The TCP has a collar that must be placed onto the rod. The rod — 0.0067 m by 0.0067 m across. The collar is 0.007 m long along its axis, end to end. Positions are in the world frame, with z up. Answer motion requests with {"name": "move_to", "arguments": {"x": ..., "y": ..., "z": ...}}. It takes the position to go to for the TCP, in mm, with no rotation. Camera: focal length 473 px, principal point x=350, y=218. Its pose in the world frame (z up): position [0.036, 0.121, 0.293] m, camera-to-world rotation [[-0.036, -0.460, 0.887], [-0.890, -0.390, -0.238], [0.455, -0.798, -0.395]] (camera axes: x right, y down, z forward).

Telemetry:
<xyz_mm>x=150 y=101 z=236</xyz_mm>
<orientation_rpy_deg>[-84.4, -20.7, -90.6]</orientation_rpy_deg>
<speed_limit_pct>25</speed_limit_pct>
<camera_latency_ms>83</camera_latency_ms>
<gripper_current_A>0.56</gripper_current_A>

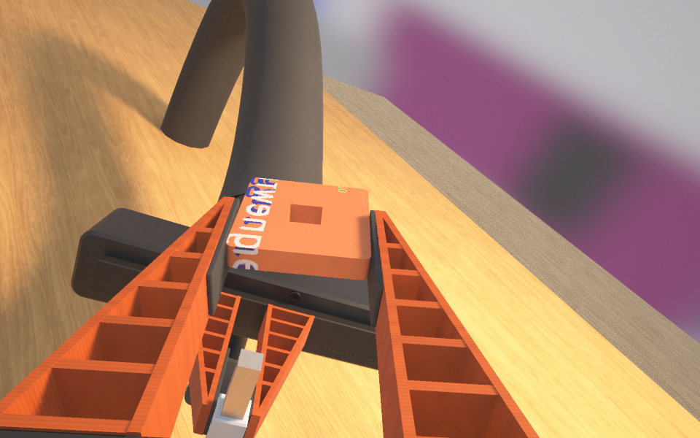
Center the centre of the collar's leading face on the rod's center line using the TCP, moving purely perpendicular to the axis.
{"name": "move_to", "arguments": {"x": 140, "y": 104, "z": 236}}
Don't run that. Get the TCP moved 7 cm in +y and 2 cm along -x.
{"name": "move_to", "arguments": {"x": 130, "y": 171, "z": 236}}
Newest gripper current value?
0.56 A
